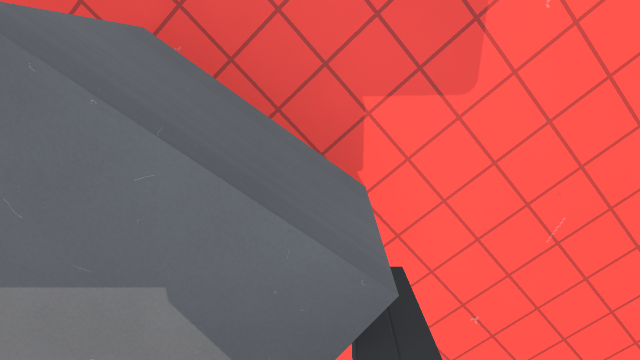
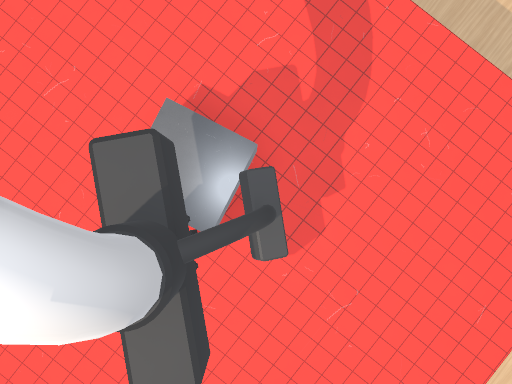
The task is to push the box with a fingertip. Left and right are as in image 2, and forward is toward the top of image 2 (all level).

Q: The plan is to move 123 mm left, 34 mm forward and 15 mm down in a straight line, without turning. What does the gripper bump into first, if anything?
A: Nothing
